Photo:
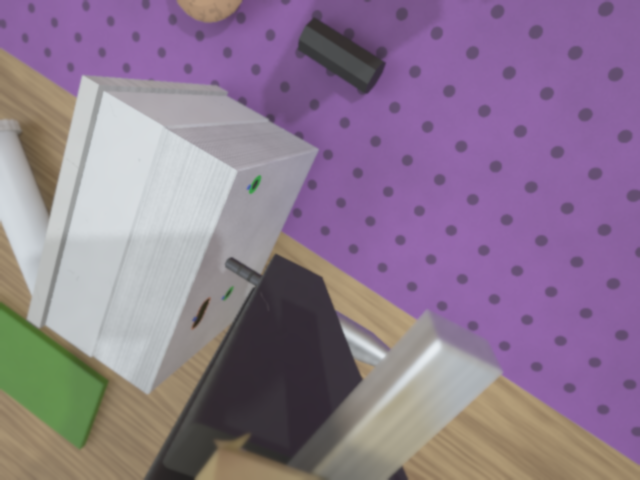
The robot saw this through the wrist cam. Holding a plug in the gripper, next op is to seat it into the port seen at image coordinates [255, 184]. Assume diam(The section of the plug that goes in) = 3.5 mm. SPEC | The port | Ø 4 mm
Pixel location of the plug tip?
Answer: (227, 261)
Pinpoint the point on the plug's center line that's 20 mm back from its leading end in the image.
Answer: (288, 298)
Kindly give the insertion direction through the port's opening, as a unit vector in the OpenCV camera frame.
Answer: [-0.85, -0.51, 0.15]
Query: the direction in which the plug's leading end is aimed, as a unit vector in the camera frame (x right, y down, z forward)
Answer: [-0.85, -0.50, 0.17]
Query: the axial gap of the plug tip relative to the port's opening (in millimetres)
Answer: 13 mm
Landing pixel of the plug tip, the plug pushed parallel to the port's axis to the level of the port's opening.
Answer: (188, 236)
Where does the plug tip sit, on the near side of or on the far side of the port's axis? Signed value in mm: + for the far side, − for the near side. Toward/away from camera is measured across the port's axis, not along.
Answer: -24
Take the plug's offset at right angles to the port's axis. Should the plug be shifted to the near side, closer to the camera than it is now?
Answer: No
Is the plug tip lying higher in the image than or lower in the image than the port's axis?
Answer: Lower
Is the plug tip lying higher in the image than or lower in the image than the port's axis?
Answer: Lower
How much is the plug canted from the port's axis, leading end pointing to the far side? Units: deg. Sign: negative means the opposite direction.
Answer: 1
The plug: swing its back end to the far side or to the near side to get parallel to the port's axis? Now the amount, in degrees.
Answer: Far side, 1°
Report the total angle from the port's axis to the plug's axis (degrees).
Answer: 1°
